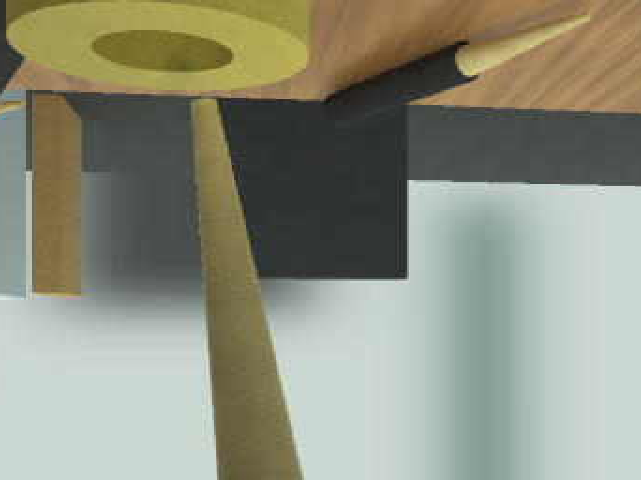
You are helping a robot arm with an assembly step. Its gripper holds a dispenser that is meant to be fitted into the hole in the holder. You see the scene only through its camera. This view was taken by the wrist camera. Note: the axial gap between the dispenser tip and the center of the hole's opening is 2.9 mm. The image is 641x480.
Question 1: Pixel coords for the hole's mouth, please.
[163, 52]

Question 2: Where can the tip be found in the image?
[203, 102]

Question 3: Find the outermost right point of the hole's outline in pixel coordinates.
[233, 57]

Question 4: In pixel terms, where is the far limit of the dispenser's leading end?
[203, 106]

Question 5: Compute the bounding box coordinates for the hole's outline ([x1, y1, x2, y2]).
[90, 30, 233, 72]

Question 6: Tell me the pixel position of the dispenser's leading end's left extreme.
[190, 103]

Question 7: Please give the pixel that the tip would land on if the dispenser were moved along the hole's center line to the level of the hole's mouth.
[203, 55]

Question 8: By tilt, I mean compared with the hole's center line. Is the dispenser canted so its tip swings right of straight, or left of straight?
Left

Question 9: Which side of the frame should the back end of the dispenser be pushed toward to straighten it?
Left

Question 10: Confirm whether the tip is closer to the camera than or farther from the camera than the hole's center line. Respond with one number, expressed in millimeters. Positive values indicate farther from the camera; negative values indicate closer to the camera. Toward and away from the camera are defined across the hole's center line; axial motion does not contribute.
0.1
